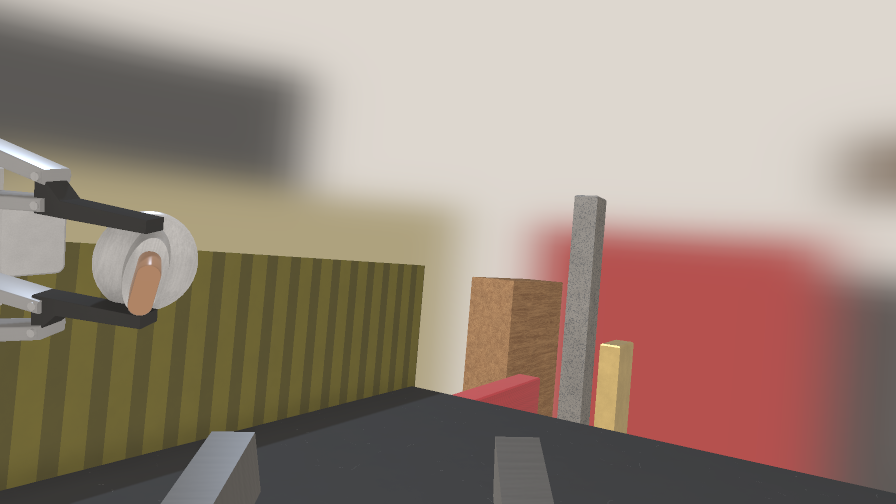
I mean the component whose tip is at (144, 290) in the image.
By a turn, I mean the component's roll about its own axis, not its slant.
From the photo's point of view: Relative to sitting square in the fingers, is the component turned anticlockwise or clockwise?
Clockwise

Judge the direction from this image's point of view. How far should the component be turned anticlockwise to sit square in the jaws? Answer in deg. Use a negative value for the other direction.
11

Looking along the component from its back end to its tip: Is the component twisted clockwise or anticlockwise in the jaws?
Anticlockwise
